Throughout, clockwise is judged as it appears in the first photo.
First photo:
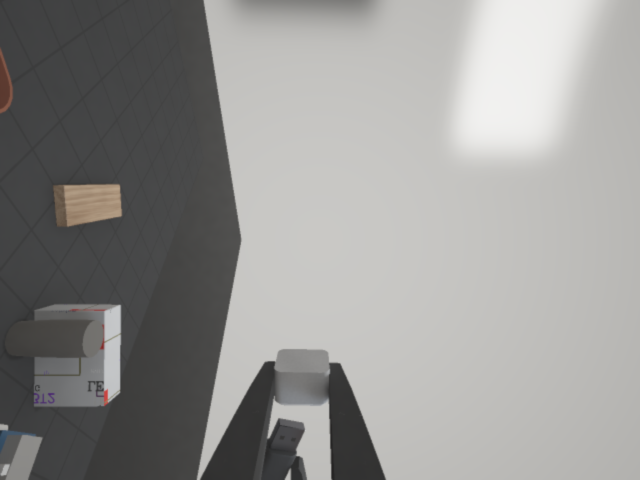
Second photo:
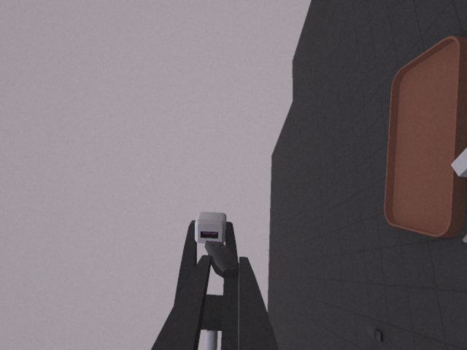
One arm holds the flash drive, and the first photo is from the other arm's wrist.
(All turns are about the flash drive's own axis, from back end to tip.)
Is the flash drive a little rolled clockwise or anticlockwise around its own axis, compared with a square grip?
Anticlockwise

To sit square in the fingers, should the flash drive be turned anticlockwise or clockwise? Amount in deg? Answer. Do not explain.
14° clockwise
